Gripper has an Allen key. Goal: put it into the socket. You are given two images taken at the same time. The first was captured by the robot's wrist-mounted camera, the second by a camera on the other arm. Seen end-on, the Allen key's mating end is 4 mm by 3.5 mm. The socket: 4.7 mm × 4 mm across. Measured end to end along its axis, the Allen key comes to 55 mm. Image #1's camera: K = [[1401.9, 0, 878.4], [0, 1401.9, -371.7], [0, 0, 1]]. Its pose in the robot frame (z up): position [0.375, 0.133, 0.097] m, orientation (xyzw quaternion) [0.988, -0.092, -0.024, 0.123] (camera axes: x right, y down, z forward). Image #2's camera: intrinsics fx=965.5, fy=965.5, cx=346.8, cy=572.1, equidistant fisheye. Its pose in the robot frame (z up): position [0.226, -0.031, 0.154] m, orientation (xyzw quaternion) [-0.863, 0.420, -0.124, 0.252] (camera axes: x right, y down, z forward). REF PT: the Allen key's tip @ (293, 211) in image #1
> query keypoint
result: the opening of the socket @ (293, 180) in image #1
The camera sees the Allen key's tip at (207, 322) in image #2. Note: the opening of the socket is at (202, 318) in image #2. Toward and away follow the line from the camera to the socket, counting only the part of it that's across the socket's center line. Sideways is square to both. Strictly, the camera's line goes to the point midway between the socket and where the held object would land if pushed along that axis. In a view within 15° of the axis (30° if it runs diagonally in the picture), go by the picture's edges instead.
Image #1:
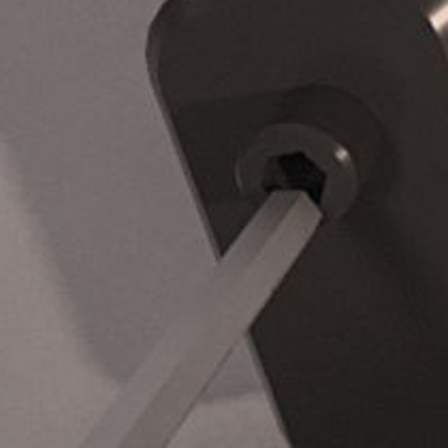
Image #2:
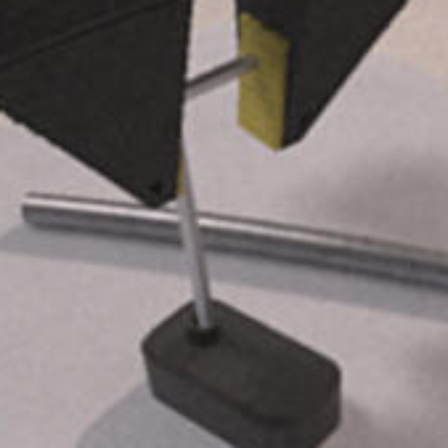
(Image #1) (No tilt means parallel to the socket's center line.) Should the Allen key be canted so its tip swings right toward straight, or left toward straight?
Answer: Left

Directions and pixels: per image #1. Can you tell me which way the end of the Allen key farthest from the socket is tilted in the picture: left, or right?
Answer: Left

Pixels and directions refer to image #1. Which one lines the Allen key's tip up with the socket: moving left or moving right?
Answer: Left

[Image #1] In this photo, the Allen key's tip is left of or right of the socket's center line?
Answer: Right

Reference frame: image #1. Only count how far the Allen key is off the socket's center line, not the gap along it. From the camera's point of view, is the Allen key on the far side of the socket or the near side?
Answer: The far side

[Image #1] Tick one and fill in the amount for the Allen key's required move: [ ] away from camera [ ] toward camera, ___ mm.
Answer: Toward camera, 1.9 mm

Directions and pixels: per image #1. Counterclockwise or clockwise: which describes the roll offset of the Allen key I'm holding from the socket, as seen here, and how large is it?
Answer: Clockwise, 10°.
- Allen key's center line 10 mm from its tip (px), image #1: (214, 321)
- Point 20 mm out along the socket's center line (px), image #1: (125, 426)
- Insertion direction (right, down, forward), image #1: [0.03, -0.25, 0.97]
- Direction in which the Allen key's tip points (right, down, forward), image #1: [0.06, -0.24, 0.97]
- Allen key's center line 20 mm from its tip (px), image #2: (193, 248)
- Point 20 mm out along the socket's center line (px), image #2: (191, 242)
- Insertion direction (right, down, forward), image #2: [0.00, 0.54, 0.84]
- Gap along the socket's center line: 0.2 mm
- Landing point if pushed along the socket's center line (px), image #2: (207, 323)
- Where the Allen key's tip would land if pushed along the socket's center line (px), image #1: (295, 209)

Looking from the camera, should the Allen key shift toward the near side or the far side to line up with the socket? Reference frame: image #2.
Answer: Far side

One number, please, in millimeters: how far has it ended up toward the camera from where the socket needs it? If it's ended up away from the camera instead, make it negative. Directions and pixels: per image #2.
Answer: +2.0 mm
